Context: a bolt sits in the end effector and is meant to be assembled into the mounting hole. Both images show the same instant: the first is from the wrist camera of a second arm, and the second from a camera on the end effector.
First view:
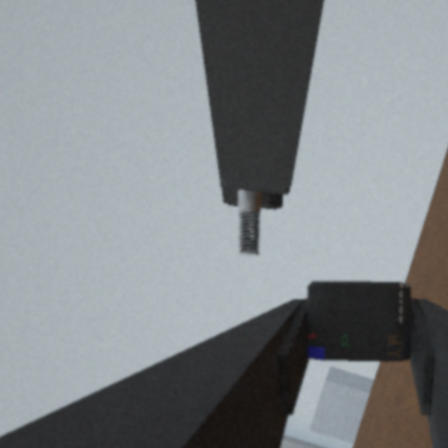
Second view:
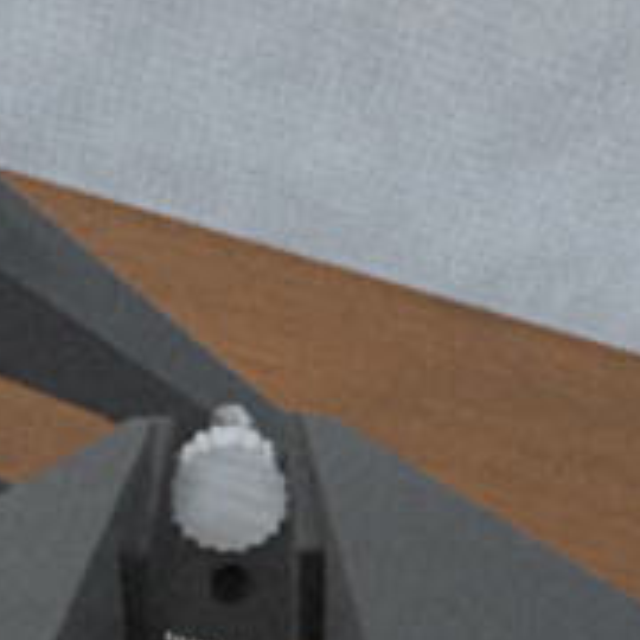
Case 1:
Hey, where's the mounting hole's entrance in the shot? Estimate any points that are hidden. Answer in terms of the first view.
x=360, y=282
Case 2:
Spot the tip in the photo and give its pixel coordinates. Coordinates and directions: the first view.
x=249, y=254
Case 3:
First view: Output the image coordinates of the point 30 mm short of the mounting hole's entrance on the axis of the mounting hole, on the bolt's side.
x=361, y=180
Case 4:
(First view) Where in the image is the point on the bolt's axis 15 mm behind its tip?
x=249, y=199
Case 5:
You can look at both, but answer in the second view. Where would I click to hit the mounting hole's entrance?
x=229, y=588
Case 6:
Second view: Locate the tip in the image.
x=231, y=423
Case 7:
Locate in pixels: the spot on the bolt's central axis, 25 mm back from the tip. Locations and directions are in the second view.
x=229, y=496
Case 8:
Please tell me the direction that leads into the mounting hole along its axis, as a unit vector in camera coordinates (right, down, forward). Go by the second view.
[-0.04, -0.36, 0.93]
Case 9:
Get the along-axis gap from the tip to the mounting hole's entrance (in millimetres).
6.6 mm
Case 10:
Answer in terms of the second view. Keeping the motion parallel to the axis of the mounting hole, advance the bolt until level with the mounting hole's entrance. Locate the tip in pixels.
x=231, y=408
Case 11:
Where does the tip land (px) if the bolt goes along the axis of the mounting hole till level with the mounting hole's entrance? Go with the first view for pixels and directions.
x=248, y=279
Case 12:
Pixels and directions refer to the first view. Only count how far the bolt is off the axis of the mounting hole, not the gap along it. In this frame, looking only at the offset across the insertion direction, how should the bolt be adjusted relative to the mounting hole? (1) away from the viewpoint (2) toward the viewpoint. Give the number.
1
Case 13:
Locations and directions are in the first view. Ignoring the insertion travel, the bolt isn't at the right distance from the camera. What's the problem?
It's too close to the camera.
